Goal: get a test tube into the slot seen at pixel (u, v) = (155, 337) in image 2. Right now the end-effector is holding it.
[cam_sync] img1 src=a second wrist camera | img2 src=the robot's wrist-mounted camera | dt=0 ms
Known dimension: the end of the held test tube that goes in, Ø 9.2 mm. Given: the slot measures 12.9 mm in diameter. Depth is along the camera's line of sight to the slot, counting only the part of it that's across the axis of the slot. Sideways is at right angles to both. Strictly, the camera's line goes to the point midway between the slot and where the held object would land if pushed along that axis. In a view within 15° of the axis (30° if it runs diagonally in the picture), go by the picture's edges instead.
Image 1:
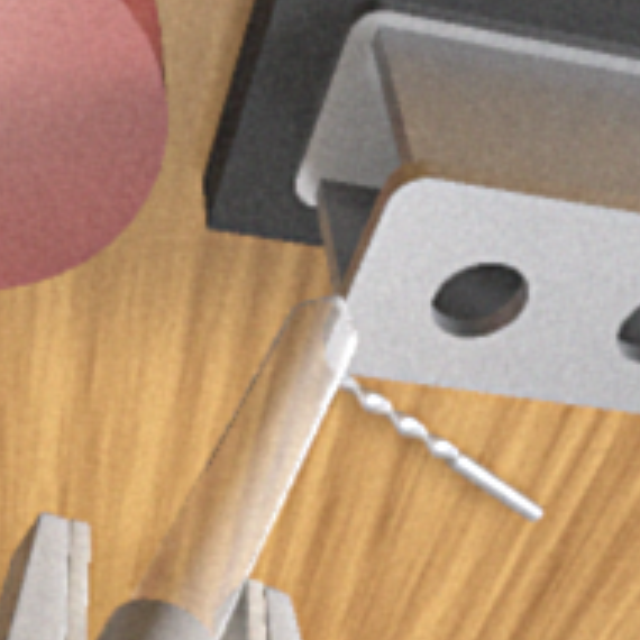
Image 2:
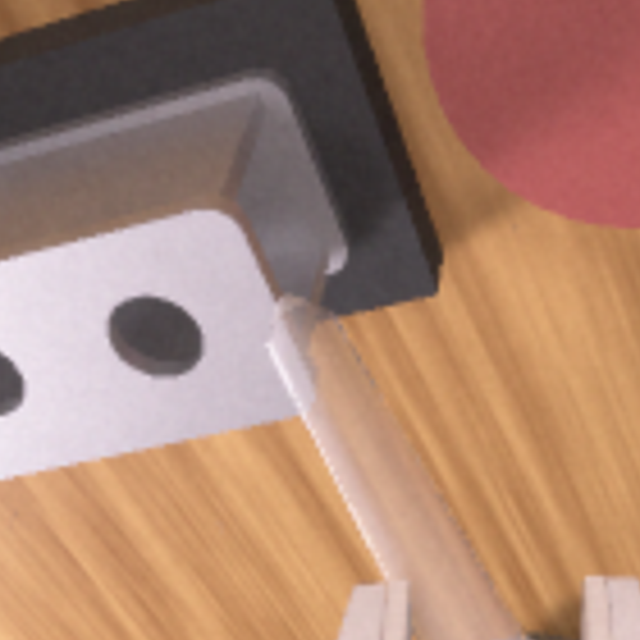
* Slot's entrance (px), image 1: [479, 301]
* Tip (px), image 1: [335, 302]
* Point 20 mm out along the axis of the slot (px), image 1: [510, 411]
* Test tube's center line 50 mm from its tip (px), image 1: [219, 531]
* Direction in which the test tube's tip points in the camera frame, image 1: [0.32, -0.62, 0.71]
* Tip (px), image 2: [285, 303]
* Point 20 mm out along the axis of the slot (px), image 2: [118, 432]
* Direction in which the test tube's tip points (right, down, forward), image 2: [-0.37, -0.66, 0.66]
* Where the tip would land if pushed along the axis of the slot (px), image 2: [288, 293]
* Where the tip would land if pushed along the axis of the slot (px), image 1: [332, 290]
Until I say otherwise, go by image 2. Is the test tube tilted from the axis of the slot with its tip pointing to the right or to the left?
Left
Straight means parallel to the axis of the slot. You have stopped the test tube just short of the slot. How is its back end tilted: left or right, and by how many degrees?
Right, 23°
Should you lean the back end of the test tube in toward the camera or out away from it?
away
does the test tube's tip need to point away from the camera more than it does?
no
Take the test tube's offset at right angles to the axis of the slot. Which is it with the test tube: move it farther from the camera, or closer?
Move it farther from the camera, 14 mm.
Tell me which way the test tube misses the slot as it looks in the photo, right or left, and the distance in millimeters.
Right, 14 millimeters
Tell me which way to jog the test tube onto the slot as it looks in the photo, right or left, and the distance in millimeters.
Left, 14 millimeters
